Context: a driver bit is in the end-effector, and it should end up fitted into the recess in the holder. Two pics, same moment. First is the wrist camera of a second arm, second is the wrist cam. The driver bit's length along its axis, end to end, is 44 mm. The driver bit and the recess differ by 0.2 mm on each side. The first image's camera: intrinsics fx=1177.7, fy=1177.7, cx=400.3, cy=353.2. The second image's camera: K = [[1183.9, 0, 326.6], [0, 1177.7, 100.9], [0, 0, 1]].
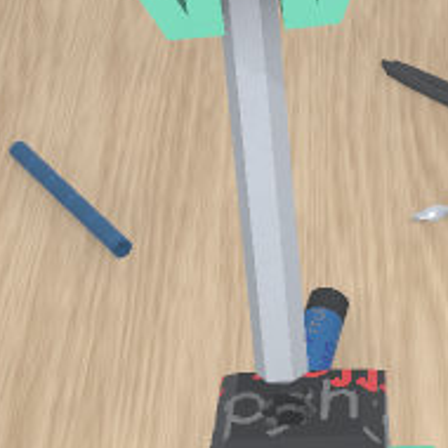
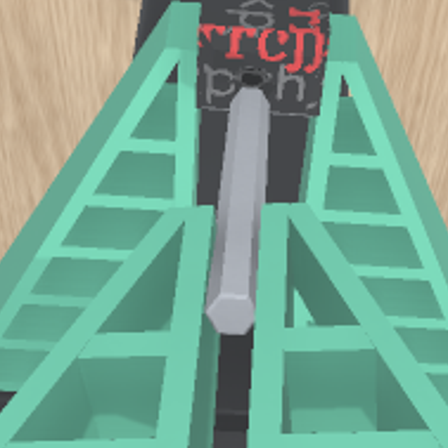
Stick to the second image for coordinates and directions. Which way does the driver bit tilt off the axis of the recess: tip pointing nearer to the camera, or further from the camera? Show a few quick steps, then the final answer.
If it were straight, the driver bit would be seen about 40° from end-on
It's seen about 23° from end-on
Its rear end leans 40 - 23 = 17° nearer to the camera, so its tip points further from the camera
Final answer: further
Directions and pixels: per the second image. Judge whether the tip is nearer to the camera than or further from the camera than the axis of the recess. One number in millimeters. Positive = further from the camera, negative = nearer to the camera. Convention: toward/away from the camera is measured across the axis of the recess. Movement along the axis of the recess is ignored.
0.0
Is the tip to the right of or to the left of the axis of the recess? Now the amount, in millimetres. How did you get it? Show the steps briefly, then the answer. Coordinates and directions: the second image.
Tip at (250, 102), recess at (251, 84)
Gap along the axis ≈ 3.4 mm
Pushed straight in, it lands at (251, 84)
Its miss has a component of 0.4 px to the left
Scale that way ≈ 8.47 px/mm
Offset = 0.4 / 8.47 = 0.0 mm
Final answer: 0.0 mm
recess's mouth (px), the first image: (286, 405)
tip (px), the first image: (282, 375)
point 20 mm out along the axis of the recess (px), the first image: (261, 210)
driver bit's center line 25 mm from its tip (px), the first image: (255, 79)
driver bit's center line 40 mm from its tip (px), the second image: (234, 286)
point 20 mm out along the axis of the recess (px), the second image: (244, 204)
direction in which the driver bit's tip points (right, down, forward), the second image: [-0.03, -0.39, 0.92]
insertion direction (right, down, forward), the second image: [-0.01, -0.65, 0.76]
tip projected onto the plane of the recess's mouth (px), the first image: (286, 405)
